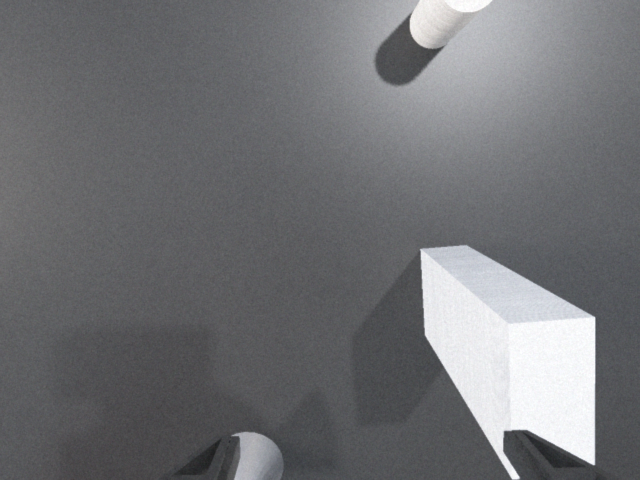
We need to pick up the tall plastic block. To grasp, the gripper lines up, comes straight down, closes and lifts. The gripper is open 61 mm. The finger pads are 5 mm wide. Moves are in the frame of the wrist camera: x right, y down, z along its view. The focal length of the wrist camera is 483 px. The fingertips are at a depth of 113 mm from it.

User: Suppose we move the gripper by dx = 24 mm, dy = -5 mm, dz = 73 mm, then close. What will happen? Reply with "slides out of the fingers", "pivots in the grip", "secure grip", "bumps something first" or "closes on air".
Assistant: bumps something first

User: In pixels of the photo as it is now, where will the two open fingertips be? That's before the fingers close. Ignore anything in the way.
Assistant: [333, 350] and [492, 347]
